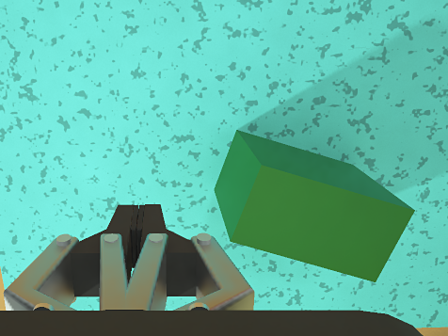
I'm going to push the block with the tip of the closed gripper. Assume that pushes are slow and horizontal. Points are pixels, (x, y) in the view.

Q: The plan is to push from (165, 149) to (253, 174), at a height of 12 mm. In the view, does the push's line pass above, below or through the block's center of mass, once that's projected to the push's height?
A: Through it

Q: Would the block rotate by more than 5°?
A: No.
